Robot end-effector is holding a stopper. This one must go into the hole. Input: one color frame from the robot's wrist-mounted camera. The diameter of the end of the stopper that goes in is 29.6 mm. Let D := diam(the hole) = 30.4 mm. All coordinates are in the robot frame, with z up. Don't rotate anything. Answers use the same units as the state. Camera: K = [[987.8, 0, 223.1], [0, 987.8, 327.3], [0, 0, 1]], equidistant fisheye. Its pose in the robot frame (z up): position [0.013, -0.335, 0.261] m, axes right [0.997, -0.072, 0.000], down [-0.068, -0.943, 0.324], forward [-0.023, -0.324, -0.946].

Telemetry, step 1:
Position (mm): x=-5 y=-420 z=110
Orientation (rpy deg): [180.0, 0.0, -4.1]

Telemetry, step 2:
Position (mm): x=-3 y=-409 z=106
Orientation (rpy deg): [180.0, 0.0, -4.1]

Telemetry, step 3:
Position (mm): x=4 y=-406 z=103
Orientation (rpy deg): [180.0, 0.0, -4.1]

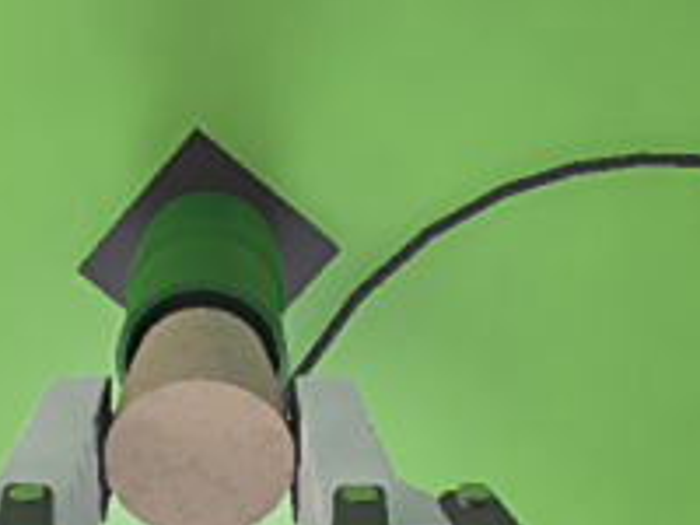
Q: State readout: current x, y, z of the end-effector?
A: x=4 y=-406 z=103
